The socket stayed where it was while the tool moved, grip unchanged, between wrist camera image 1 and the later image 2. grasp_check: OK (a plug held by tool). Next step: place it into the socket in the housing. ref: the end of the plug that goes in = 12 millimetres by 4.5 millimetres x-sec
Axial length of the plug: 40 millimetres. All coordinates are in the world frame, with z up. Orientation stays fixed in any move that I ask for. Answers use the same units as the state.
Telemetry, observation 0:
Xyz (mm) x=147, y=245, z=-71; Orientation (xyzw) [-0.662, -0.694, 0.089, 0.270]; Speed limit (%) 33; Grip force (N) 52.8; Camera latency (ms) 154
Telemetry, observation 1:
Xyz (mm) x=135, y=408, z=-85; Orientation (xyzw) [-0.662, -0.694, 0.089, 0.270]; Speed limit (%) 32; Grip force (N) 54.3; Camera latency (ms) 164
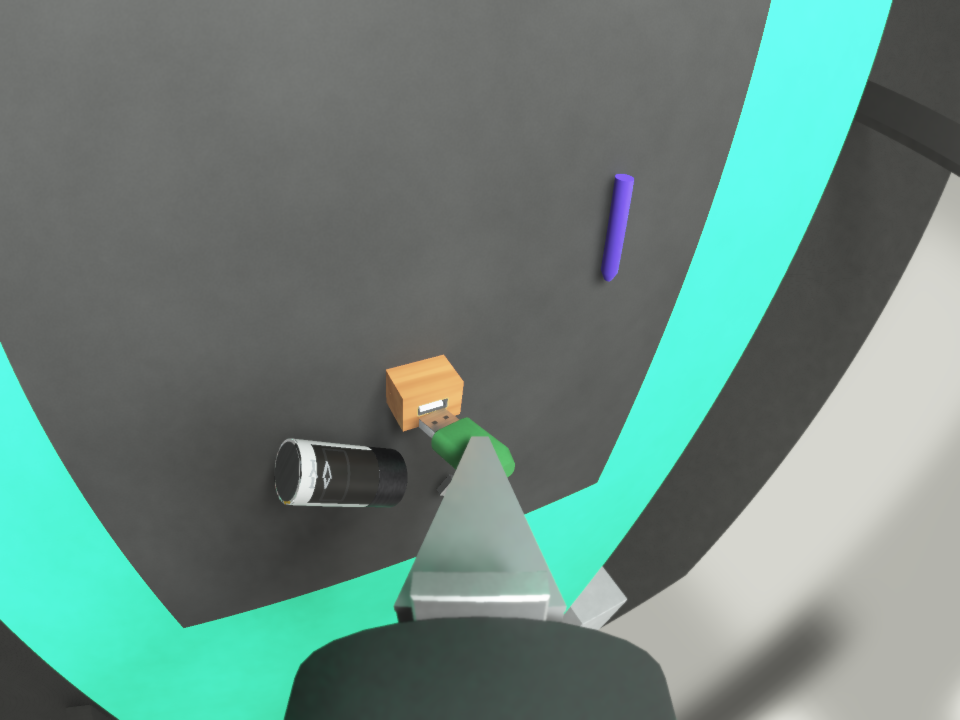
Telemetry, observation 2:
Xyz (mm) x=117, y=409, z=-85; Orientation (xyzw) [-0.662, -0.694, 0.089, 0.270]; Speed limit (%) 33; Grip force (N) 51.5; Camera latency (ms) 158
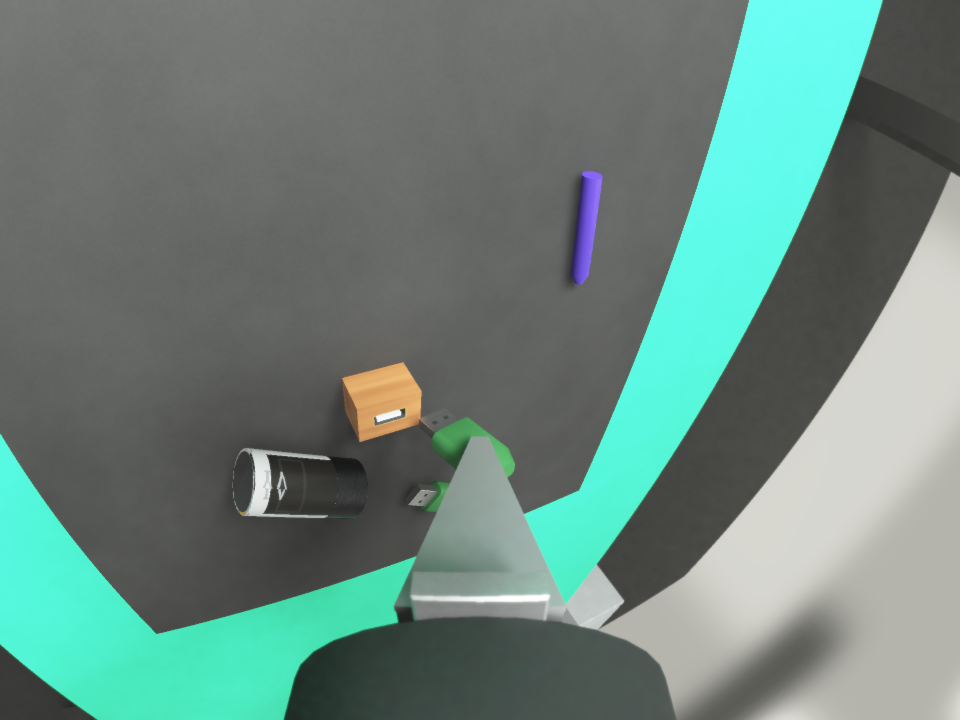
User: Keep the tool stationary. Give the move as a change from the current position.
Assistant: x=0, y=0, z=0

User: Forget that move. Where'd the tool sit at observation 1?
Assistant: x=135, y=408, z=-85
